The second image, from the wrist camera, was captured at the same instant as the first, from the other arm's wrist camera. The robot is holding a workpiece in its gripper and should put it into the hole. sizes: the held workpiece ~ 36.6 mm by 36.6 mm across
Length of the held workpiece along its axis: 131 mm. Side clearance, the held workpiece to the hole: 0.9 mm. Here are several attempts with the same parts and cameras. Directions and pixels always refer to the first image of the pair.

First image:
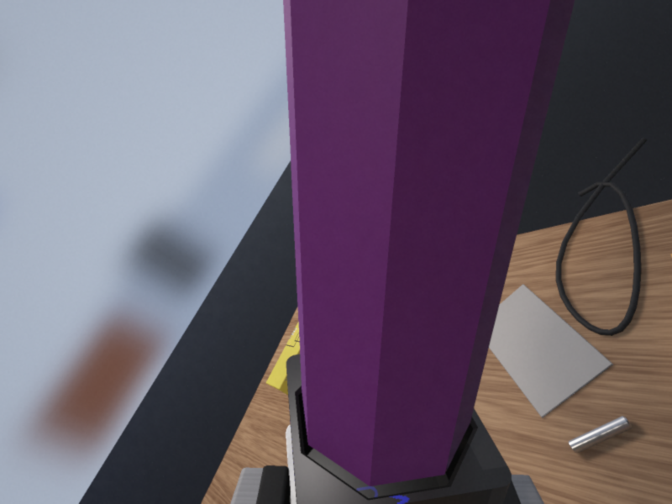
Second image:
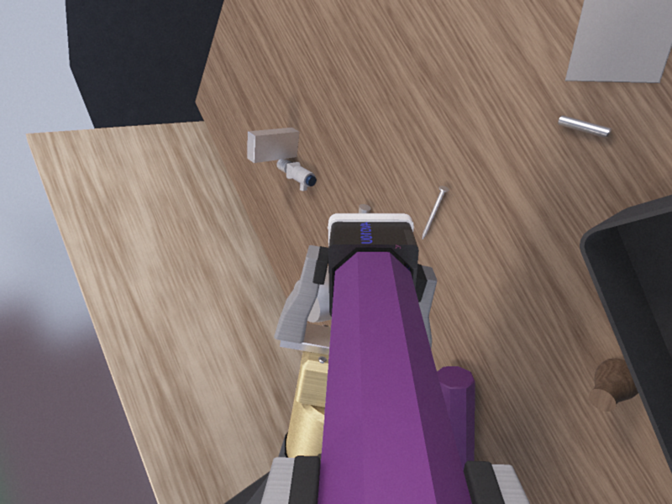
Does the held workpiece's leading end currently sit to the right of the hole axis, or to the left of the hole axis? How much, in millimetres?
0 mm
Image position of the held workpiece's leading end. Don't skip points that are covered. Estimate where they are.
[382, 408]

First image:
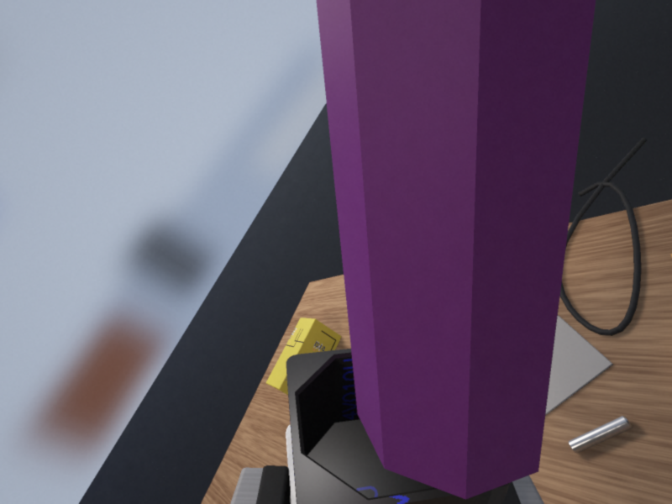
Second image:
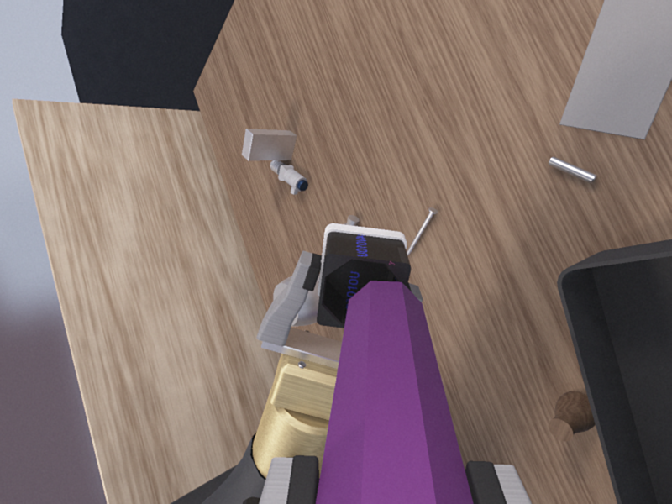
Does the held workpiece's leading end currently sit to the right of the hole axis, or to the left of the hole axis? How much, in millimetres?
15 mm right
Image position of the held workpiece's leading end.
[447, 418]
